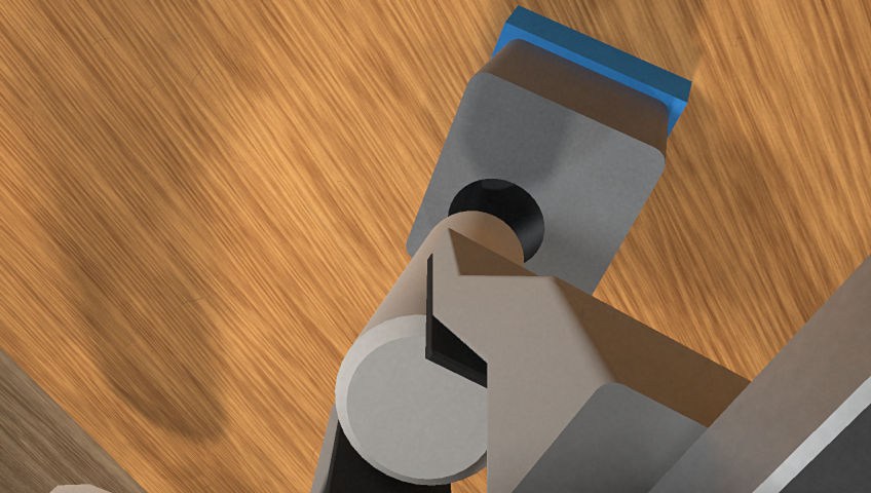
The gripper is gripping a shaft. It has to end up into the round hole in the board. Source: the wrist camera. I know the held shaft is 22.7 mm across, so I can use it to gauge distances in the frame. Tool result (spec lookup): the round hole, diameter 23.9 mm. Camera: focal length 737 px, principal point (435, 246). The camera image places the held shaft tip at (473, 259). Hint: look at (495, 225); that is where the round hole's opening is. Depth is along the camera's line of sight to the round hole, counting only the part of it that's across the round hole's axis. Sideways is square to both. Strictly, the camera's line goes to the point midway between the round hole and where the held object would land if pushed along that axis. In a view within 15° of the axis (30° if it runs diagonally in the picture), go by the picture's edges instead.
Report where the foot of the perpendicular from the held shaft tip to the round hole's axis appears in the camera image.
(479, 253)
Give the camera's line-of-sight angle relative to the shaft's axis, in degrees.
14°
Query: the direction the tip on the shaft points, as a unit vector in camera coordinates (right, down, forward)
[0.13, -0.22, 0.97]
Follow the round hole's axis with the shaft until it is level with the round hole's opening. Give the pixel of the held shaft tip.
(489, 230)
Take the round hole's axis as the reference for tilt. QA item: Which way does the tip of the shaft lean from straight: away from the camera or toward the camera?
The tip leans 17° away from the camera.
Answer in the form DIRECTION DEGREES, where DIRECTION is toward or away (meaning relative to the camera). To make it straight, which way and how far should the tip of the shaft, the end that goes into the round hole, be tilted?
toward 17
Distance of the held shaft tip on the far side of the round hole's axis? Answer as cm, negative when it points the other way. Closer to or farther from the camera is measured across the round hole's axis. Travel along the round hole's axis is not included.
0.2
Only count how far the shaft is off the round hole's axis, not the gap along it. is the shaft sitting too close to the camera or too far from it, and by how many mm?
too far from the camera, 2 mm
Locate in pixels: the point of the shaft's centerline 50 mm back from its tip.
(447, 332)
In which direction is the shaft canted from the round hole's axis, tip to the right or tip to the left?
left
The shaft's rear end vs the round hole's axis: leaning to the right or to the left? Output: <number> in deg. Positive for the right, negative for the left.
2
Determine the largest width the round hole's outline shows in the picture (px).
99 px
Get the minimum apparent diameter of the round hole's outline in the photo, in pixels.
87 px
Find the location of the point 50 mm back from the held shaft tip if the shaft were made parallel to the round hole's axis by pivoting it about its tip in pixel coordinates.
(398, 394)
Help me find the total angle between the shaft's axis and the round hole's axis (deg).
17°
